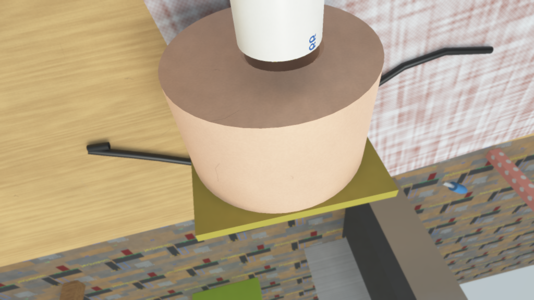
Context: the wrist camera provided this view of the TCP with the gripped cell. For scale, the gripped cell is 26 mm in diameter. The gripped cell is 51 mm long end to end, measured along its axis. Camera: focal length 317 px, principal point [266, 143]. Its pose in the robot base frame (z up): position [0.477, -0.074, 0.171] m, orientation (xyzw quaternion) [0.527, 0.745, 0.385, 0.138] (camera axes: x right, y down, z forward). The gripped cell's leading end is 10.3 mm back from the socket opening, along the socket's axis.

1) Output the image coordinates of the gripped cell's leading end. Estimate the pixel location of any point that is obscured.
[279, 37]
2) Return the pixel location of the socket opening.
[281, 46]
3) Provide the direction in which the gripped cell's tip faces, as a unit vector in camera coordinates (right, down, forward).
[0.08, 0.66, 0.75]
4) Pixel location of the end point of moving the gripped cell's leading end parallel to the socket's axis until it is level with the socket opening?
[280, 66]
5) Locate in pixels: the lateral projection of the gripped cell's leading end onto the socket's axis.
[279, 18]
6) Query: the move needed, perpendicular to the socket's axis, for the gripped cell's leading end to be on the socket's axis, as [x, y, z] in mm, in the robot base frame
[-1.5, 2.6, -11.7]
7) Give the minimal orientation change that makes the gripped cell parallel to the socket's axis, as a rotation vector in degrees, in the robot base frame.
[0, 0, 0]
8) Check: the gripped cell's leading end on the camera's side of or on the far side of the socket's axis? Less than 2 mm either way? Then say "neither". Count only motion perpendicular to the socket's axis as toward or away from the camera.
camera's side
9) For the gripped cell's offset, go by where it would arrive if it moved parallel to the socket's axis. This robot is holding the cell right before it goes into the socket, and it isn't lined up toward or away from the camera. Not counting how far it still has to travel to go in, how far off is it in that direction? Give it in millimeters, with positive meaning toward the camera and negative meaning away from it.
+12.1 mm
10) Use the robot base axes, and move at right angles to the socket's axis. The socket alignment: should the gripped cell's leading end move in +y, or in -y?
+y
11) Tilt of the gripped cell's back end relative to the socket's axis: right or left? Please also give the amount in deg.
0°
